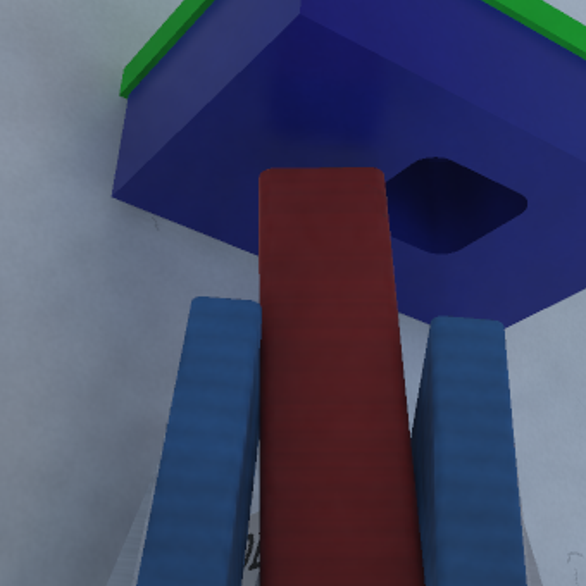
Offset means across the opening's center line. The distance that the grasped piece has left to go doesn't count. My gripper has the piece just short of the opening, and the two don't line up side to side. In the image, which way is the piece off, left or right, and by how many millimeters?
Left, 14.1 mm

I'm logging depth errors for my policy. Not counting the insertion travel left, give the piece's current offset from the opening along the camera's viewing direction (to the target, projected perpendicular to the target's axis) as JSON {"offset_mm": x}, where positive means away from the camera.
{"offset_mm": -10.8}

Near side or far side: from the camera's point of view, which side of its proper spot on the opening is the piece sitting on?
Near side

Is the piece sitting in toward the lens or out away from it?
in

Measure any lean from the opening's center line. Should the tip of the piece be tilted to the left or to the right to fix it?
The tip should be tilted to the right.

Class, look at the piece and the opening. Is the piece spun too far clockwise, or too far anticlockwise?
anticlockwise

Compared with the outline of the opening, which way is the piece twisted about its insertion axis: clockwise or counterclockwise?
It's twisted counterclockwise.

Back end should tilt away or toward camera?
away
